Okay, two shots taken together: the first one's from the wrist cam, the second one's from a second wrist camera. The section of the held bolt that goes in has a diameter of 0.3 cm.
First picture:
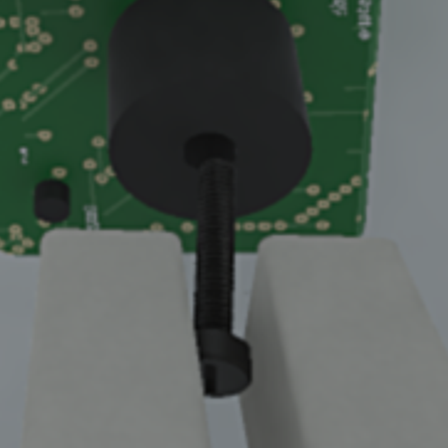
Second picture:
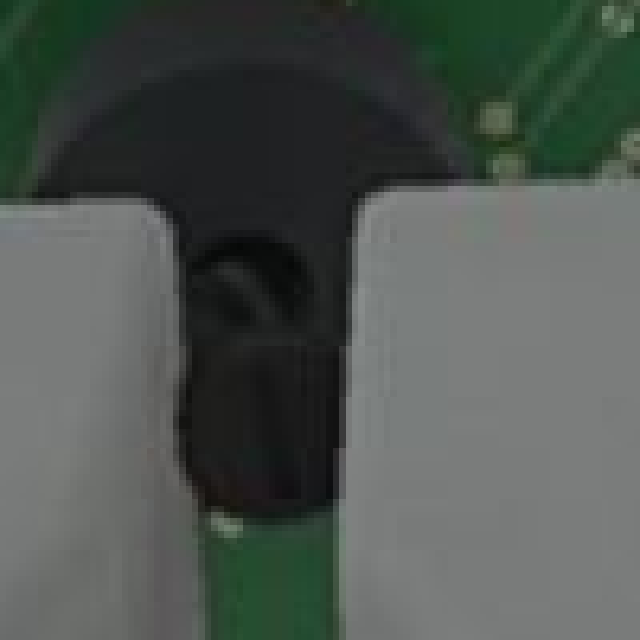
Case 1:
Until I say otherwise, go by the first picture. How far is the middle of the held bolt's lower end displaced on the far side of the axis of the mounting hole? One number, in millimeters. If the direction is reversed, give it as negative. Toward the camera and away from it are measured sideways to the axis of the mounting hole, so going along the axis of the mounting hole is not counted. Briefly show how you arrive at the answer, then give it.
The first picture: tip at [218, 169], mounting hole at [209, 152]
The second picture: tip at [230, 303], mounting hole at [249, 294]
Let g be the gap along the axis, d the offset away from the first picture's camera, and s the offset to the right in the first picture
s ≈ 0.6 mm
In the first picture it looks 1.4 mm out along the axis: 0.72 g + 0.7 d = 1.4
In the second picture it looks 0.3 mm out along the axis: 0.32 g - 0.92 d + 0.22 s = 0.3
Solving: g = 1.6 mm, d = 0.4 mm
So: +0.4

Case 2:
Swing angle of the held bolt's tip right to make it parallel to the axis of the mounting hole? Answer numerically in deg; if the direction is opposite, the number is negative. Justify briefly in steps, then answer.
Tip at [218, 169]
10 mm back along its center line: [214, 278]
If it were straight, that would be at [227, 270]
The difference has a component of 14.0 px left
At about 13.74 px/mm, that's 14.0 / 13.74 = 1.0 mm
Its tail end leans asin(1.0 / 10) = 6° that way, so its tip points right
So: -6

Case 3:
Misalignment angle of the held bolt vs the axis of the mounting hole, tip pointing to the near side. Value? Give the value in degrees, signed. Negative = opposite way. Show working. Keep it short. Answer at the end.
Tip at [218, 169]
10 mm back along its center line: [214, 278]
If it were straight, that would be at [227, 270]
The difference has a component of 9.1 px to the far side
At about 9.0 px/mm, that's 9.1 / 9.0 = 1.0 mm
Its tail end leans asin(1.0 / 10) = 6° that way, so its tip points to the near side
So: +6
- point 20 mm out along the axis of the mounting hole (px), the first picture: [228, 365]
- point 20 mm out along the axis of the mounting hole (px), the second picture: [249, 519]
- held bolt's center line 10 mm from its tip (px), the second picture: [252, 370]
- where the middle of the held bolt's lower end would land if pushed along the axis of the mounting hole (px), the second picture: [230, 288]
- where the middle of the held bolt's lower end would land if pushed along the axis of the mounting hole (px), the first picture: [216, 154]

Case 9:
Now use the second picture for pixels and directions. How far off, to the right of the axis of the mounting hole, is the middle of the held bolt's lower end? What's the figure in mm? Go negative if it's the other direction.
-0.6

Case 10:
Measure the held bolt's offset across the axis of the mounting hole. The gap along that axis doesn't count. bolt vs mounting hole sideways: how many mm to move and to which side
0.6 mm, right

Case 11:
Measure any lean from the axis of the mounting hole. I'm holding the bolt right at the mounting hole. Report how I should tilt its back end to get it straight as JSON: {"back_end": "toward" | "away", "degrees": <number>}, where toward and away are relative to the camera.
{"back_end": "away", "degrees": 7}

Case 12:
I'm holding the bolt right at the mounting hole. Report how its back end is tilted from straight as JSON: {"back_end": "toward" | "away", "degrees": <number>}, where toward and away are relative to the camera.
{"back_end": "toward", "degrees": 7}
